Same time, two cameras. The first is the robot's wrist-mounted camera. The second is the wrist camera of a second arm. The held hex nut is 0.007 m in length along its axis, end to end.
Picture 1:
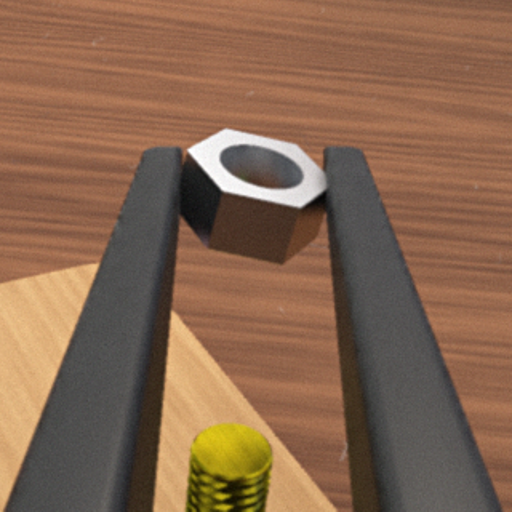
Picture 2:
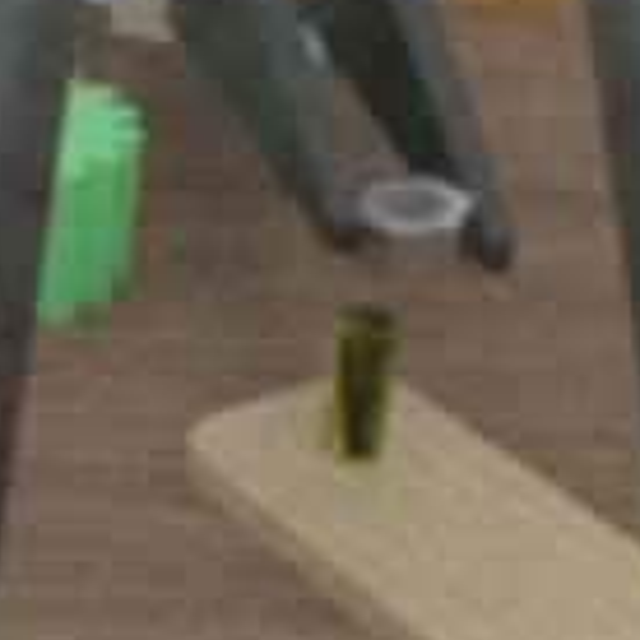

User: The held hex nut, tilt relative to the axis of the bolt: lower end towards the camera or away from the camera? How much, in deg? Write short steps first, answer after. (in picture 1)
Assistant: Lower end at [244, 224]
10 mm back along its center line: [269, 137]
If it were straight, that would be at [254, 135]
The difference has a component of 0.5 px away from the camera
At about 4.66 px/mm, that's 0.5 / 4.66 = 0.1 mm
Its top leans asin(0.1 / 10) = 1° that way, so its lower end points towards the camera
So: towards, 1 degree

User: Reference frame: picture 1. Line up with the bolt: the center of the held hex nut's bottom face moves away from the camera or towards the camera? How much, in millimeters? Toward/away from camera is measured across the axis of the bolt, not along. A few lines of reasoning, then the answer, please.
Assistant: Picture 1: lower end at [244, 224], bolt at [232, 449]
Picture 2: lower end at [413, 259], bolt at [368, 320]
Let g be the gap along the axis, d the offset away from picture 1's camera, and s the offset to the right in picture 1
s ≈ -1.3 mm
In picture 1 it looks 21.5 mm out along the axis: 0.75 g + 0.67 d = 21.5
In picture 2 it looks 7.5 mm out along the axis: 0.89 g - 0.44 d - 0.09 s = 7.5
Solving: g = 15.6 mm, d = 14.7 mm
So: towards, 14.7 mm
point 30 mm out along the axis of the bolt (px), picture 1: [264, 170]
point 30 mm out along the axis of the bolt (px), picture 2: [398, 93]
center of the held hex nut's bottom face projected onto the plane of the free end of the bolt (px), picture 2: [396, 382]
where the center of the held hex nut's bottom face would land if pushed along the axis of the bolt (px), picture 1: [230, 351]

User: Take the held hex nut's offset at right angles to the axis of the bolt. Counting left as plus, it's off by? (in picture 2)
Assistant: -4.3 mm

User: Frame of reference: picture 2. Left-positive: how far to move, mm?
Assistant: 4.3 mm

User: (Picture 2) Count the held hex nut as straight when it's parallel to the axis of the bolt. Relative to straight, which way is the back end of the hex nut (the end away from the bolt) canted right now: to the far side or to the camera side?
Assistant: Camera side

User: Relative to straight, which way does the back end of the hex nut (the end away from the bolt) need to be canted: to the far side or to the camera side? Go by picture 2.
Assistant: Far side
